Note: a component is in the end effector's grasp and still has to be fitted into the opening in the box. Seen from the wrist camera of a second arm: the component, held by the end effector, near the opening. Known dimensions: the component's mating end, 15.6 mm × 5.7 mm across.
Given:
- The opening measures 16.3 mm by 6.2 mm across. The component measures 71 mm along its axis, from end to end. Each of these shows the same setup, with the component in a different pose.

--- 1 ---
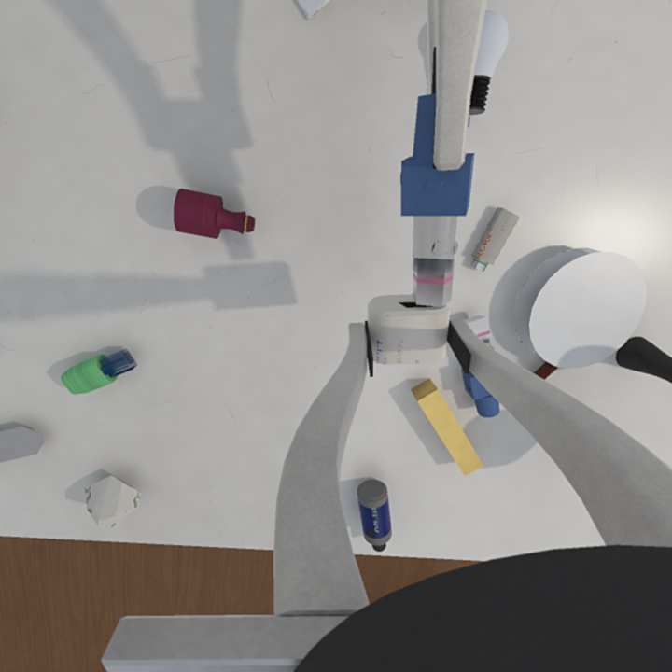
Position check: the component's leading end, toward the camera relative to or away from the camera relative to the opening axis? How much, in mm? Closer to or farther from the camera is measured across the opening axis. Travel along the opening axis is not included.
toward, 2.1 mm

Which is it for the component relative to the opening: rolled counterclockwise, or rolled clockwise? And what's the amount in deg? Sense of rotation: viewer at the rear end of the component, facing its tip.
clockwise, 21 degrees

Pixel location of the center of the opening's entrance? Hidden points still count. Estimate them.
[418, 304]

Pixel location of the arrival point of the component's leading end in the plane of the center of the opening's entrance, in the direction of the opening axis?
[429, 307]

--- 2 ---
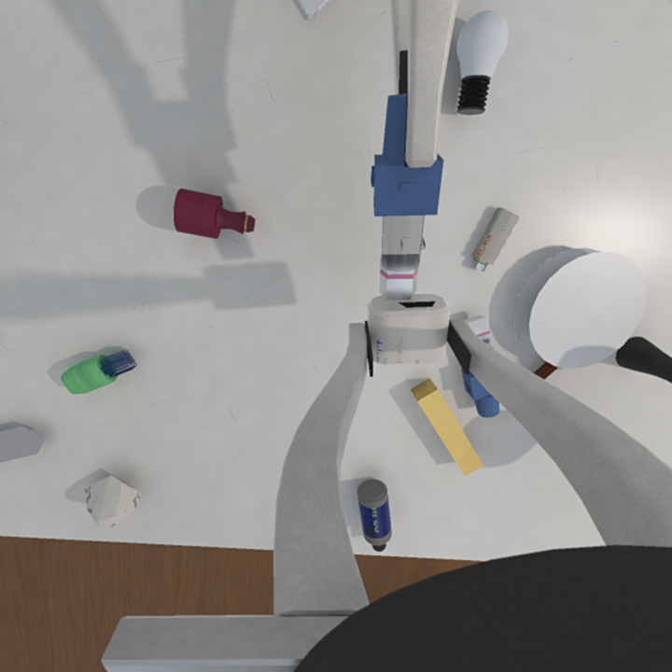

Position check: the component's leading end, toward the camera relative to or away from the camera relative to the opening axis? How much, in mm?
away, 1.8 mm

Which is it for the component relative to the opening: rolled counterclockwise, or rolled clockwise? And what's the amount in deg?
clockwise, 3 degrees

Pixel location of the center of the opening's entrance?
[418, 304]

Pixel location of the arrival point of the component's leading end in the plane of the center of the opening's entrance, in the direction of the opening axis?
[397, 302]

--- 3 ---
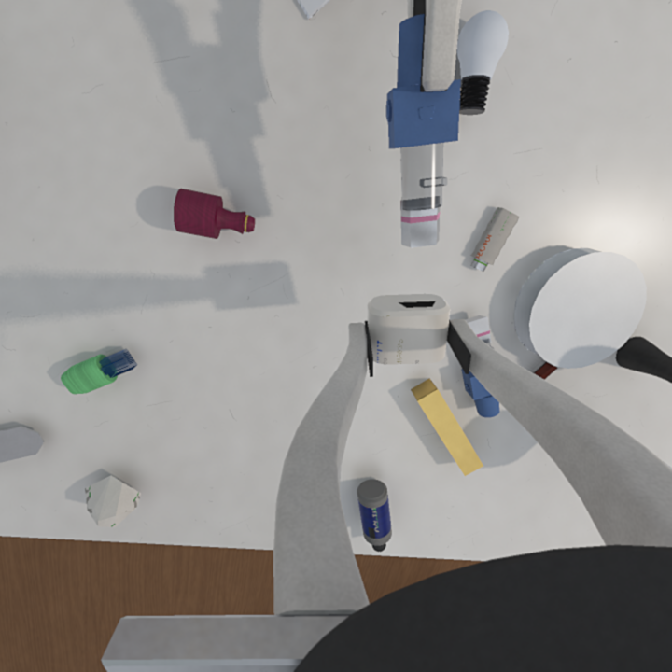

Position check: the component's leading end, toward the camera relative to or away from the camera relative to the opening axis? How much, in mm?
away, 7.7 mm

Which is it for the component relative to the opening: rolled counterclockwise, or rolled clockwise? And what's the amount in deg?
counterclockwise, 2 degrees

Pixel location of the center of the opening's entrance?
[418, 304]

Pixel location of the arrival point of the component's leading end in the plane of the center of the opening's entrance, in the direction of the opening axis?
[418, 297]
